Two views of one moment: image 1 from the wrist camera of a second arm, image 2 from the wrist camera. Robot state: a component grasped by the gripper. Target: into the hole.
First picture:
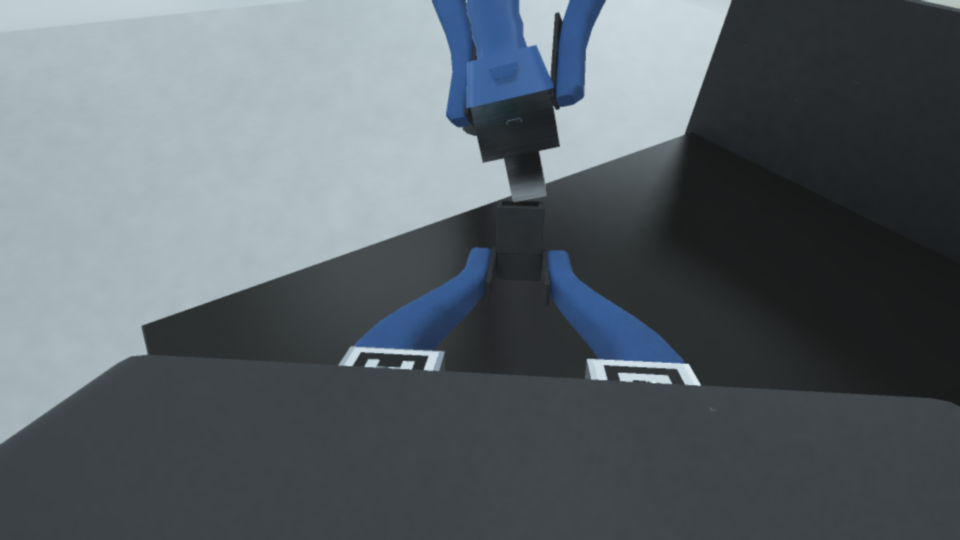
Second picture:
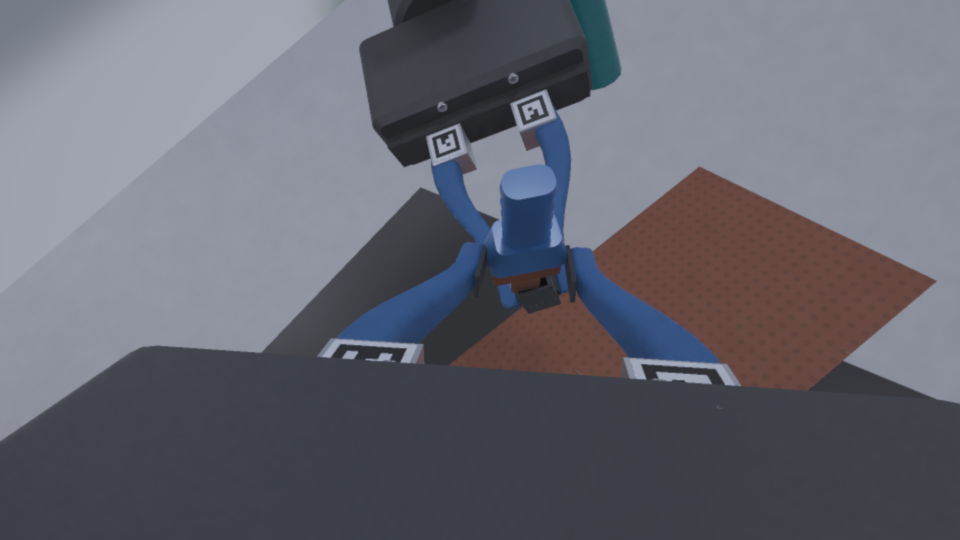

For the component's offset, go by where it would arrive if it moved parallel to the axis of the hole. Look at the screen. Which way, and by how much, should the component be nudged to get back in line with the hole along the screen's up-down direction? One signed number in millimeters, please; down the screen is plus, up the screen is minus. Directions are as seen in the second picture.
-1.2 mm
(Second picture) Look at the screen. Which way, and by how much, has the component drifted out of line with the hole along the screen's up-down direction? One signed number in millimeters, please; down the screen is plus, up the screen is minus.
+1.2 mm
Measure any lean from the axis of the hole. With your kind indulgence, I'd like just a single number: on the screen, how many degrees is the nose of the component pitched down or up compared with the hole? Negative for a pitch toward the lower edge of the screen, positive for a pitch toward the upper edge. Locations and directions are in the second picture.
-4°
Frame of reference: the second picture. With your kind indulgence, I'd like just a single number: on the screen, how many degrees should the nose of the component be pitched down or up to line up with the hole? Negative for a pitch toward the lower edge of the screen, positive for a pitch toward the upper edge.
+4°
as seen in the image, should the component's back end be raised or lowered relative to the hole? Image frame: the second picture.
it should be lowered.
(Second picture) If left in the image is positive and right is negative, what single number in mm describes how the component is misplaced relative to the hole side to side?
+2.5 mm
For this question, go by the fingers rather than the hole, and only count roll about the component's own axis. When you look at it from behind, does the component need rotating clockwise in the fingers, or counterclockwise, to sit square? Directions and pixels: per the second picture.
clockwise
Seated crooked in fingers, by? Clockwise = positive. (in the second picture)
-15°
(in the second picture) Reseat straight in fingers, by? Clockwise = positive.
+15°
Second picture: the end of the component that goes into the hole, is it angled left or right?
left
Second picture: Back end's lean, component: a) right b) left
a
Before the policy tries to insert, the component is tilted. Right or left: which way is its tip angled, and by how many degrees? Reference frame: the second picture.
Left, 13 degrees
